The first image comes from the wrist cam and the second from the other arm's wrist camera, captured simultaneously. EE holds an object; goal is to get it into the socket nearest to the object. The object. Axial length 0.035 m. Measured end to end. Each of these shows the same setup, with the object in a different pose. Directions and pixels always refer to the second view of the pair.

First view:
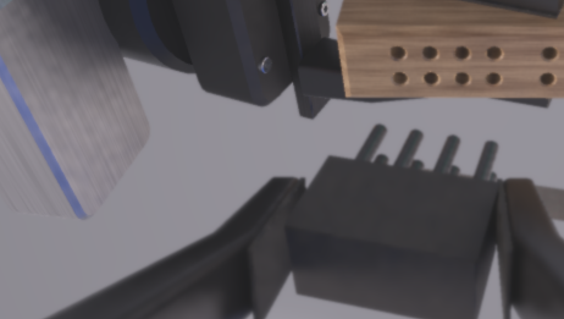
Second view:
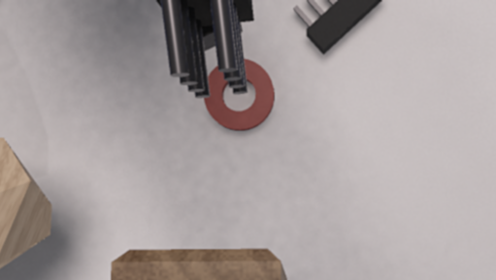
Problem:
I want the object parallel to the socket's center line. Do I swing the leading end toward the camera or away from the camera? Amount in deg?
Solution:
12° toward
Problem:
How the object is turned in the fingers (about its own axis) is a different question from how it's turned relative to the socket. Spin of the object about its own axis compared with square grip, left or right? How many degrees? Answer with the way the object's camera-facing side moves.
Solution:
1° left

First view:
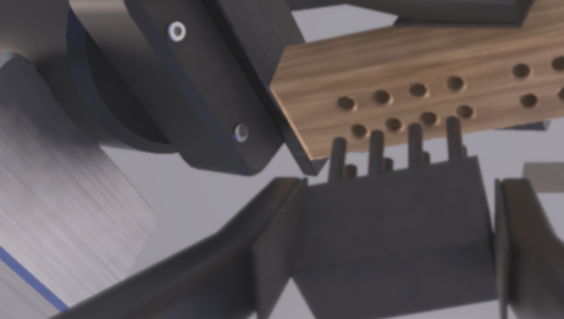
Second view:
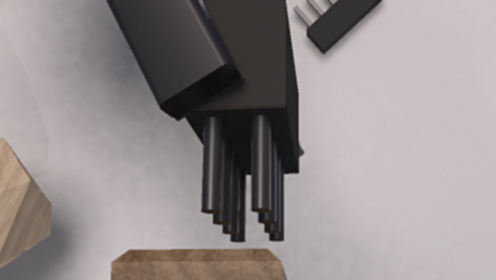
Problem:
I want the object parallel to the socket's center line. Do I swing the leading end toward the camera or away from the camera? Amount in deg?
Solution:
6° away
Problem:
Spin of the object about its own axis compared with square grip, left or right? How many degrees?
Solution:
10° right

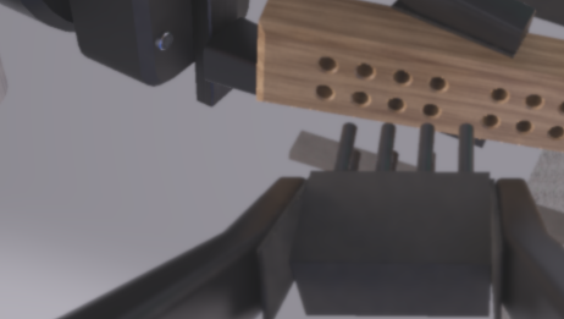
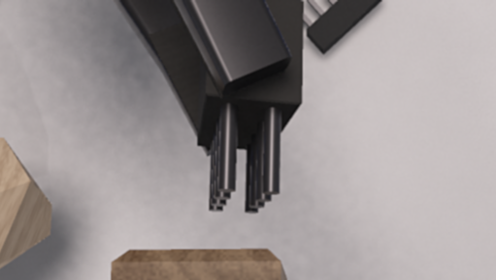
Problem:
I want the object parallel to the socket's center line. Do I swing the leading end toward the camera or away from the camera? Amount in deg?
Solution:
0°
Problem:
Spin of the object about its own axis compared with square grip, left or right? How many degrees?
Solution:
0°
